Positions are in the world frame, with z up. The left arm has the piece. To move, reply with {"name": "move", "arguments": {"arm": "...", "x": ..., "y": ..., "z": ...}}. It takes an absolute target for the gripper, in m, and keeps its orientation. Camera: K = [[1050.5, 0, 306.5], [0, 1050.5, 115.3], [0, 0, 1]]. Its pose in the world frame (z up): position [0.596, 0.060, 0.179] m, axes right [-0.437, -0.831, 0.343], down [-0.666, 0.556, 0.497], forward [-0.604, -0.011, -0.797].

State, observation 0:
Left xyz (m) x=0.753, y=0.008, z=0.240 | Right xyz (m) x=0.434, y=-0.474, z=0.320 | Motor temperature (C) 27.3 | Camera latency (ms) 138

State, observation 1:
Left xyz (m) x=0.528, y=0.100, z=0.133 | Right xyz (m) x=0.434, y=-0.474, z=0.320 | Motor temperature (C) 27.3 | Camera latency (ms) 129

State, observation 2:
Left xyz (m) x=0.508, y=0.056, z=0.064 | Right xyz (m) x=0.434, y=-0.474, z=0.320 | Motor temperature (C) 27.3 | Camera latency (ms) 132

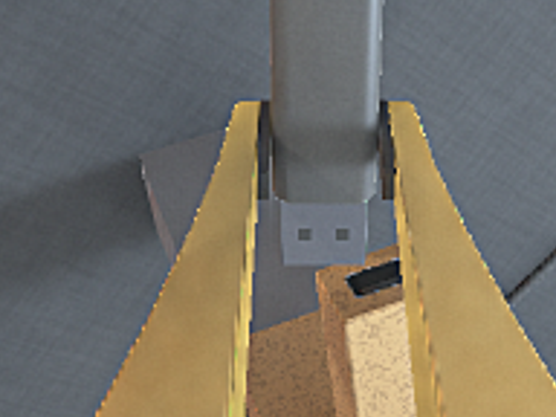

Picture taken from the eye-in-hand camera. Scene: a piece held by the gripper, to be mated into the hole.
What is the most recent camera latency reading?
132 ms
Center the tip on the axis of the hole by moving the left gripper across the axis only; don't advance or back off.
{"name": "move", "arguments": {"arm": "left", "x": 0.504, "y": 0.046, "z": 0.060}}
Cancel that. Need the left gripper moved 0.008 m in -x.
{"name": "move", "arguments": {"arm": "left", "x": 0.500, "y": 0.056, "z": 0.064}}
